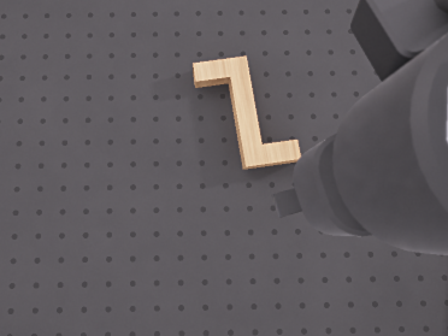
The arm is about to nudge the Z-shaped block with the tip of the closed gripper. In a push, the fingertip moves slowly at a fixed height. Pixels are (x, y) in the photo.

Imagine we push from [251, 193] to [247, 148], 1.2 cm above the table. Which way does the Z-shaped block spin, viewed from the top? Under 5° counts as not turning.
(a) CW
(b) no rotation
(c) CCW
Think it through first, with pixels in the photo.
In the photo, it goes mostly up.
The center of mass is at [244, 112].
The push's line passes through the center of mass.
Pushing up, through the center of mass, slides it with almost no turn.
Answer: b
